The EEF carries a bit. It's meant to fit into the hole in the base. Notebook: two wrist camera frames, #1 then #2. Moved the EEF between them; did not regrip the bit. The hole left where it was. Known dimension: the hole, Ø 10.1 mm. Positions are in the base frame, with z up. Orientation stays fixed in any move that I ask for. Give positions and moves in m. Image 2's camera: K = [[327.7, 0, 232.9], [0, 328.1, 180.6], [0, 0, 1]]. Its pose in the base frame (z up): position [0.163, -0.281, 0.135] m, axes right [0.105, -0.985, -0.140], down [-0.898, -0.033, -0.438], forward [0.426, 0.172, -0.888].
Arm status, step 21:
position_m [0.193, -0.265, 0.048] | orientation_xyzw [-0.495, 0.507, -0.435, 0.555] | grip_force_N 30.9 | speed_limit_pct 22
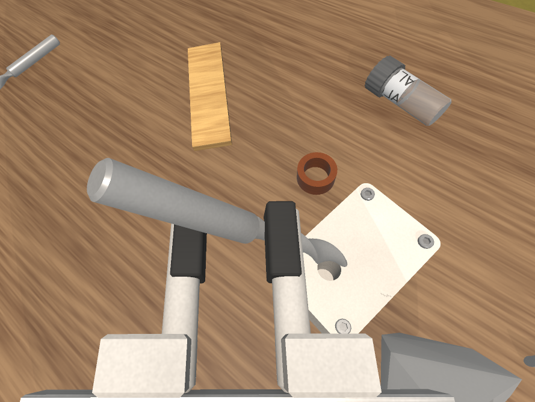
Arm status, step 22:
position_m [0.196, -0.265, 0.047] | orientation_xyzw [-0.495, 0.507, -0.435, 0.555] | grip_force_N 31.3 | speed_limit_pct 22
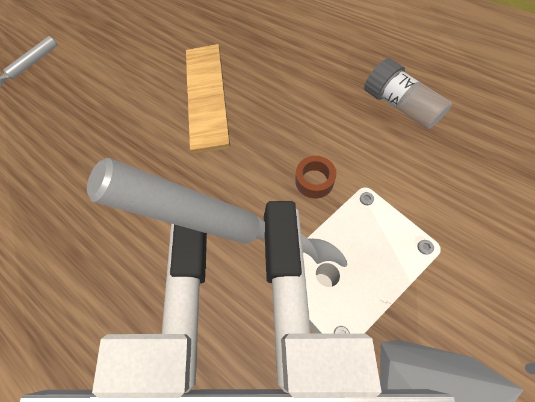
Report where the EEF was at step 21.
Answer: [0.193, -0.265, 0.048]
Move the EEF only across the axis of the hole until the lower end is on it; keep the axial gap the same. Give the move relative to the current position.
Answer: [-0.005, 0.003, 0.000]
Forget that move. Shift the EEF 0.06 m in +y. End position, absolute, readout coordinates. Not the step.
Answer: [0.196, -0.205, 0.047]
